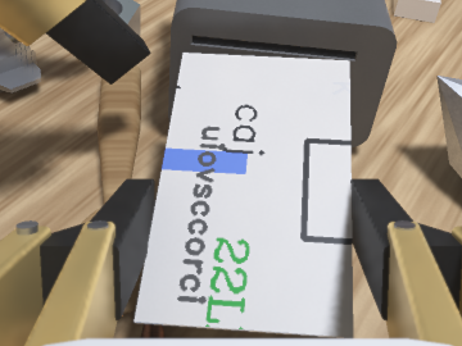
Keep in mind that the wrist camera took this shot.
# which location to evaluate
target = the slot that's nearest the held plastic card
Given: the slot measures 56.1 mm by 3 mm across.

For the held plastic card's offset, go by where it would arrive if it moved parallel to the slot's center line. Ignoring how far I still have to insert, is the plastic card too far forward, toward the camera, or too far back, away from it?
It's too far forward.

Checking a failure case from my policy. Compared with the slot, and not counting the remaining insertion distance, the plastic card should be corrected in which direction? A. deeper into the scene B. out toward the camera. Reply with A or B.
A

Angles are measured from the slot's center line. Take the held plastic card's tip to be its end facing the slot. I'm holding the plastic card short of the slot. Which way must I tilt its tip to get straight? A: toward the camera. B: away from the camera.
B

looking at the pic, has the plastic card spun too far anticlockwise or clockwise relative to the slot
anticlockwise

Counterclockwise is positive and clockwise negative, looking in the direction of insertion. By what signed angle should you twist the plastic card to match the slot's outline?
-7°

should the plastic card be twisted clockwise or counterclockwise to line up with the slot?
clockwise

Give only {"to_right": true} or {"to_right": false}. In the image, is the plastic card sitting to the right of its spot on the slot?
{"to_right": false}

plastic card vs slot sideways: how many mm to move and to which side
2.9 mm, right

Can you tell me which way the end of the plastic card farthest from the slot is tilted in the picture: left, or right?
Left

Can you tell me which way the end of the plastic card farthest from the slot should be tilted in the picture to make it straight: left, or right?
Right
